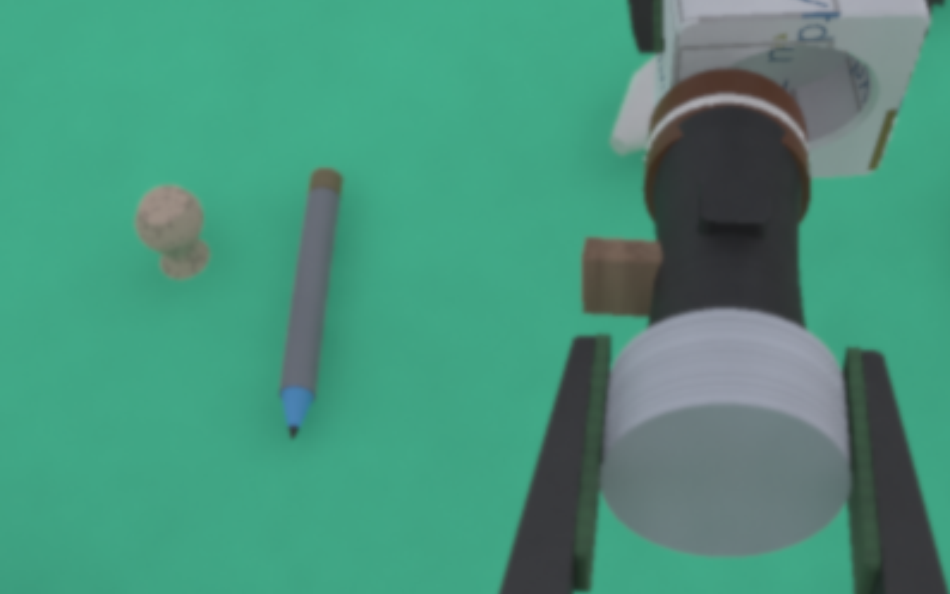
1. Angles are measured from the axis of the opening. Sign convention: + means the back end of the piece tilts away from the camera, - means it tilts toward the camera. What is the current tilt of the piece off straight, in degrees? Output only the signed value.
-20.7

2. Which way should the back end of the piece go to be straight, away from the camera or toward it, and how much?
Away from the camera, 20.7 degrees.

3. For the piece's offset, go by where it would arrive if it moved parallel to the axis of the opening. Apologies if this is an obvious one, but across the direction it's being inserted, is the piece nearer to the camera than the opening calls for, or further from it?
nearer

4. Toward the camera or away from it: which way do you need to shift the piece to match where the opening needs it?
Away

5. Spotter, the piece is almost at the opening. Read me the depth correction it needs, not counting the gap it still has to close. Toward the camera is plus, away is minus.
-3.6 mm

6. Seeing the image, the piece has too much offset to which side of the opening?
The left

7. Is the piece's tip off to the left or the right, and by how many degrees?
The right, 4.9°

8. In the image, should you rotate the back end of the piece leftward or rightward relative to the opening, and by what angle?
Rightward, 4.9°
